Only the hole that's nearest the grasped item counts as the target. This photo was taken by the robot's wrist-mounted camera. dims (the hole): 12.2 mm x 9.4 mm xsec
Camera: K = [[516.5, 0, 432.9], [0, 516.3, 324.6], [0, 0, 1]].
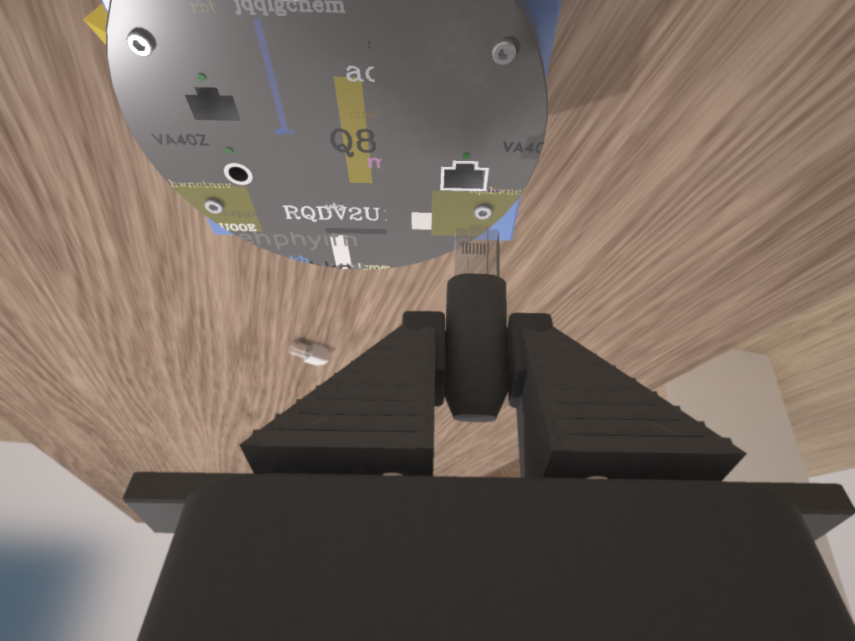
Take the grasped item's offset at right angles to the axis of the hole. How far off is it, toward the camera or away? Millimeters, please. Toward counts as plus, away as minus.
+1.0 mm

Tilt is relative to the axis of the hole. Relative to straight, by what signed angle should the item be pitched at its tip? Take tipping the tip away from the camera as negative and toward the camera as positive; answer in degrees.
-12°

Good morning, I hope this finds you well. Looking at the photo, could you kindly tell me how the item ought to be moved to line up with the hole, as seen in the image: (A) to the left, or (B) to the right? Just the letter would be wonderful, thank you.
A

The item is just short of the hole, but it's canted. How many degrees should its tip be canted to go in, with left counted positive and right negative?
+3°

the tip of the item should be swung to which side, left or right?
left
